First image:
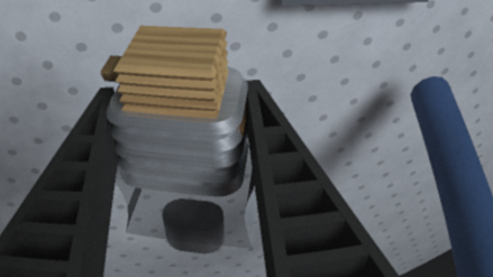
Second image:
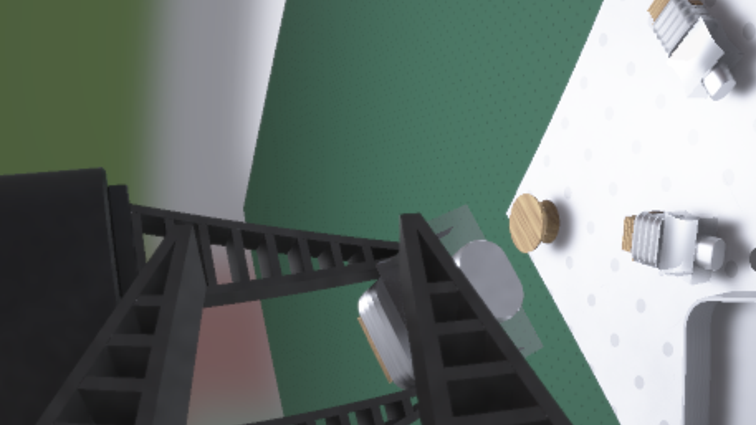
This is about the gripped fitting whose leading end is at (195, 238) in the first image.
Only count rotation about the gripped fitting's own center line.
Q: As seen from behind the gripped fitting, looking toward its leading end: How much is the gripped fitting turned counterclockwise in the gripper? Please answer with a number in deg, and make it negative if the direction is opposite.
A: -12
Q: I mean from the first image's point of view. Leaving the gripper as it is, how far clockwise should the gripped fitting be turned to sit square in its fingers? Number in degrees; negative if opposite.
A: -12
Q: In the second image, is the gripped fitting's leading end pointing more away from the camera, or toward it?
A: Toward
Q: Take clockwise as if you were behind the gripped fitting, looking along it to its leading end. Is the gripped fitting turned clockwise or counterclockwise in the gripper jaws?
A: Clockwise
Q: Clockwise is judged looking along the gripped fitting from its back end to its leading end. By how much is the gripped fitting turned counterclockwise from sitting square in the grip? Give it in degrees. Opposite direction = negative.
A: -12
